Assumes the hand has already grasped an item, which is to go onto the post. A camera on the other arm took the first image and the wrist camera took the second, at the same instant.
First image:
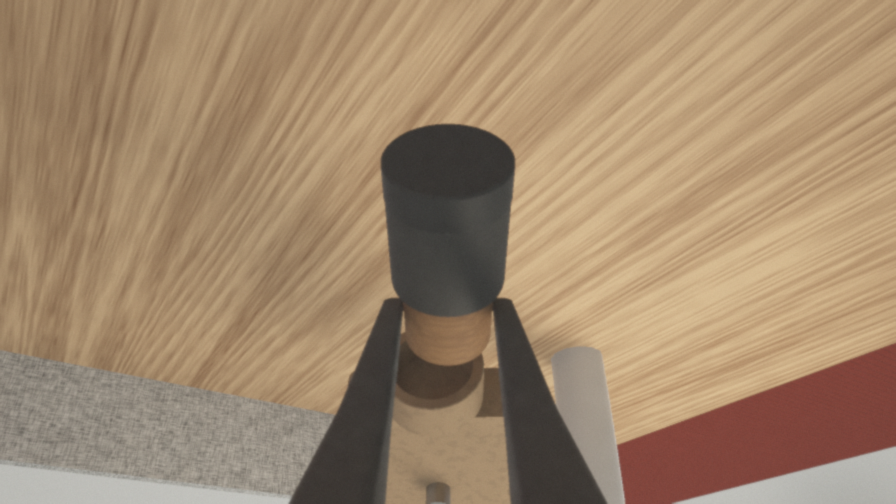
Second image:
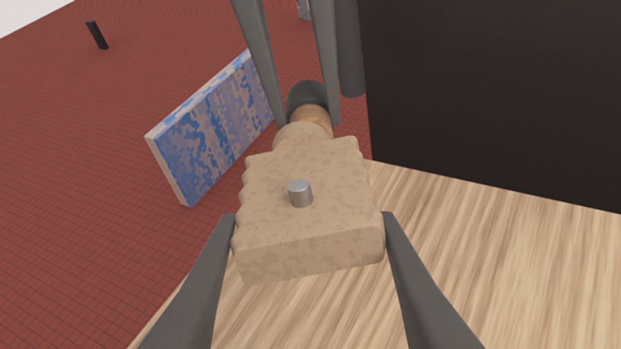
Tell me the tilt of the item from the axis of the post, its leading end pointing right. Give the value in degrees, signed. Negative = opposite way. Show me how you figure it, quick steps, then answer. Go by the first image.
Leading end at (432, 363)
50 mm back along its center line: (437, 445)
If it were straight, that would be at (434, 447)
The difference has a component of 2.7 px right
At about 2.71 px/mm, that's 2.7 / 2.71 = 1.0 mm
Its tail end leans asin(1.0 / 50) = 1° that way, so its leading end points left
=> -1

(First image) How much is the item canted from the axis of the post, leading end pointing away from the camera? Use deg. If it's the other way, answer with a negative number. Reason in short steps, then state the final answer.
Leading end at (432, 363)
50 mm back along its center line: (437, 445)
If it were straight, that would be at (434, 447)
The difference has a component of 2.4 px away from the camera
At about 2.46 px/mm, that's 2.4 / 2.46 = 1.0 mm
Its tail end leans asin(1.0 / 50) = 1° that way, so its leading end points towards the camera
=> -1
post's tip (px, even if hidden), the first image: (447, 335)
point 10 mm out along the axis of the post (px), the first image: (447, 356)
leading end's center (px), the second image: (302, 148)
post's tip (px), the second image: (311, 139)
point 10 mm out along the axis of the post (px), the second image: (311, 146)
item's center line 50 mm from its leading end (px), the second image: (305, 199)
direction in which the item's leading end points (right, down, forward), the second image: [-0.05, -0.50, 0.86]
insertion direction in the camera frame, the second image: [-0.02, -0.49, 0.87]
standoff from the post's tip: 12.4 mm
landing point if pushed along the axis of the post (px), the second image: (302, 139)
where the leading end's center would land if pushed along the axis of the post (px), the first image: (431, 338)
